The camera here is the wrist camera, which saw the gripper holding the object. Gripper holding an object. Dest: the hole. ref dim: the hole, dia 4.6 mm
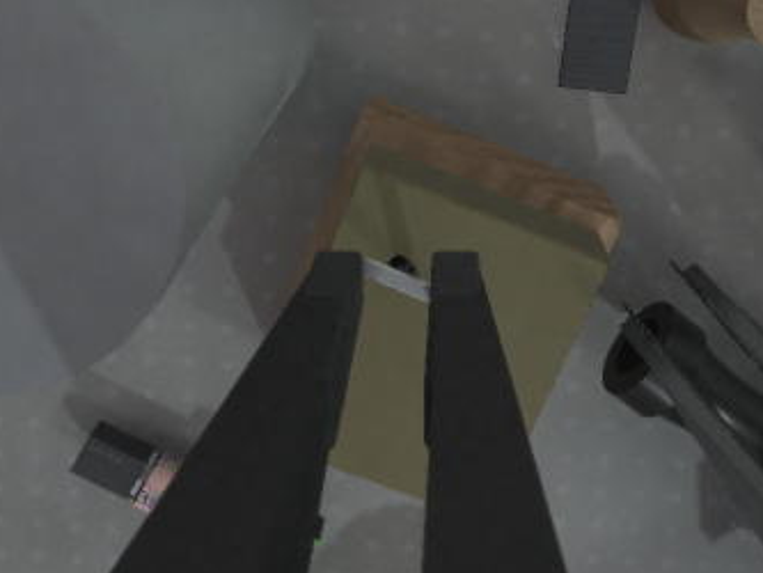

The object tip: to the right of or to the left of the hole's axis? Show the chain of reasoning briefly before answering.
Tip at (408, 273), hole at (399, 266)
Gap along the axis ≈ 1.0 mm
Pushed straight in, it lands at (408, 271)
Its miss has a component of 9.8 px right
Scale that way ≈ 5.09 px/mm
Offset = 9.8 / 5.09 = 1.9 mm
Answer: Right

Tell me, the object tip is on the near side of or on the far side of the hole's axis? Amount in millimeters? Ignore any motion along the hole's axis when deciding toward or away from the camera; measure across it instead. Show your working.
Tip at (408, 273), hole at (399, 266)
Gap along the axis ≈ 1.0 mm
Pushed straight in, it lands at (408, 271)
Its miss has a component of 3.9 px to the far side
Scale that way ≈ 4.8 px/mm
Offset = 3.9 / 4.8 = 0.8 mm
Answer: Far side, 0.8 mm

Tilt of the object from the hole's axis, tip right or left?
Right

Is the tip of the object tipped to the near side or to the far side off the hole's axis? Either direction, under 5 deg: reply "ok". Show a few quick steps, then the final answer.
Tip at (408, 273)
20 mm back along its center line: (399, 278)
If it were straight, that would be at (401, 318)
The difference has a component of 36.2 px to the near side
At about 5.39 px/mm, that's 36.2 / 5.39 = 6.7 mm
Its rear end leans asin(6.7 / 20) = 20° that way, so its tip points to the far side
Answer: Far side

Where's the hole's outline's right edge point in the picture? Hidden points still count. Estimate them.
(410, 268)

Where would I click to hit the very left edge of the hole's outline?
(387, 264)

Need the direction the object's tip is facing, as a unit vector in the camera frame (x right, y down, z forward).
[0.02, 0.15, 0.99]
